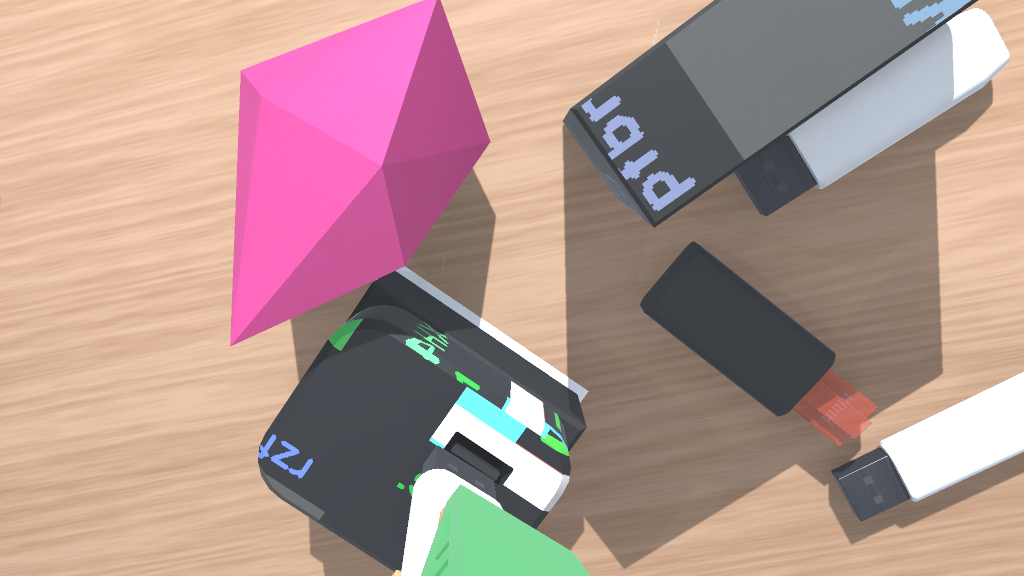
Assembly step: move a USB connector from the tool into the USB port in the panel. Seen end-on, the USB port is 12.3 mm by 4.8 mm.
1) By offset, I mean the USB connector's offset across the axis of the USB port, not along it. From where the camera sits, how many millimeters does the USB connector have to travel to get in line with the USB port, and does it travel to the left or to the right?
2.9 mm, to the right
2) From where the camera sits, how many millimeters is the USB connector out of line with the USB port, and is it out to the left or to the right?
2.9 mm, to the left
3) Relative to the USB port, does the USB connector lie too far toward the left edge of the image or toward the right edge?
It lies too far toward the left edge.
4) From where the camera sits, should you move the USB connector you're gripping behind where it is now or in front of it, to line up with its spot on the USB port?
In front
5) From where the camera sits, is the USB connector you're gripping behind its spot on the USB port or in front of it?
Behind
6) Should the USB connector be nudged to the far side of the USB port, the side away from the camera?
No
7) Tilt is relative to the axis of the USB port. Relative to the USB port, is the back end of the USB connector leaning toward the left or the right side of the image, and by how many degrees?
Toward the right side, 5.0 degrees
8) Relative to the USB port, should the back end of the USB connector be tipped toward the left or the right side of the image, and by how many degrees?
Toward the left side, 5.0 degrees
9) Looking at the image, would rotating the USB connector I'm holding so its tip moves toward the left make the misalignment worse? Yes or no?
Yes
